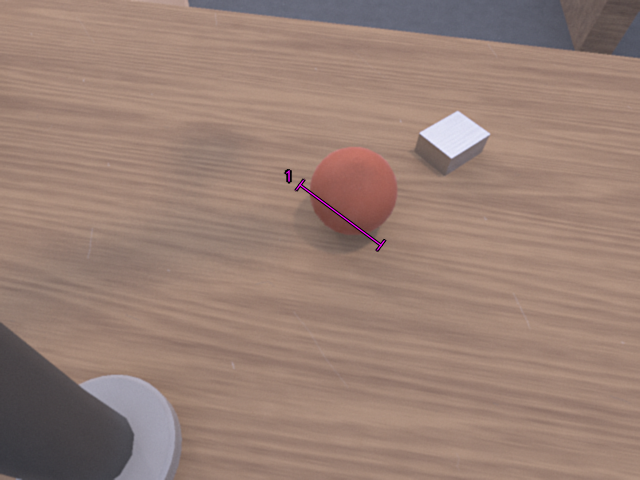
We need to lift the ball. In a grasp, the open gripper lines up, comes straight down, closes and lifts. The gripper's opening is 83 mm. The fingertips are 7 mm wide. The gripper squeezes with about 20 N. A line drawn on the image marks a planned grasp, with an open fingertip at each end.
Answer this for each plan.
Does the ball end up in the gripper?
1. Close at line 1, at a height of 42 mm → No.
